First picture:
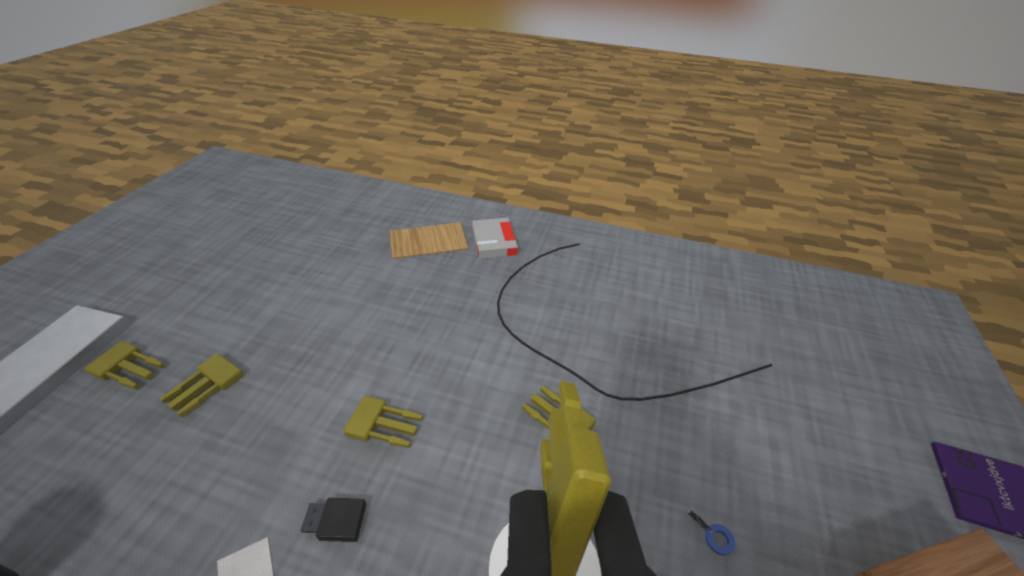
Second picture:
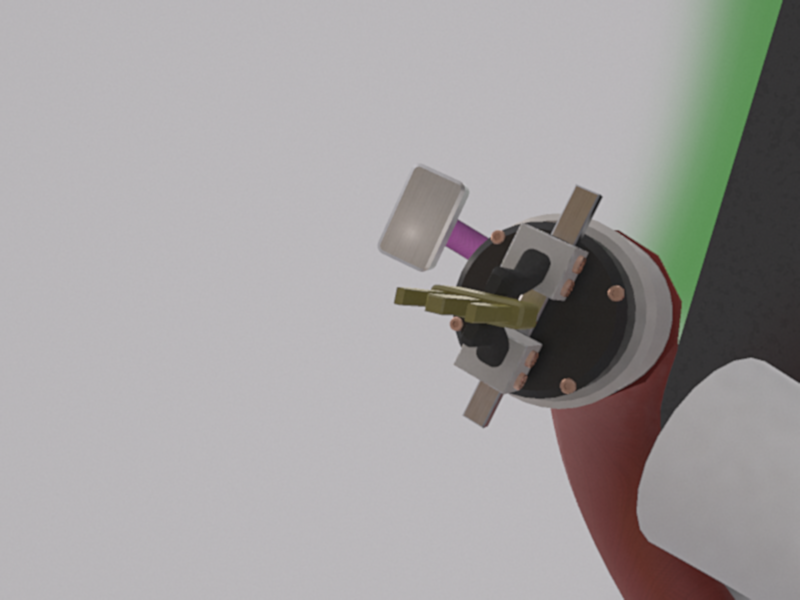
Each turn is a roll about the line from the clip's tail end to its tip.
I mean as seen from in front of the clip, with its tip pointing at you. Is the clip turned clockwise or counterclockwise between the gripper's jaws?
Counterclockwise

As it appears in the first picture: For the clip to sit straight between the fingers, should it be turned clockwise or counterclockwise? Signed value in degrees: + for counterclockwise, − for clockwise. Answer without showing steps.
15

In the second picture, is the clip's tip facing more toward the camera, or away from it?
Toward

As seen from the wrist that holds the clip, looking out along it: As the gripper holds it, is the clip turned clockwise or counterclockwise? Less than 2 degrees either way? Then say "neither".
Clockwise

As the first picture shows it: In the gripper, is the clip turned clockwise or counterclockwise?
Clockwise
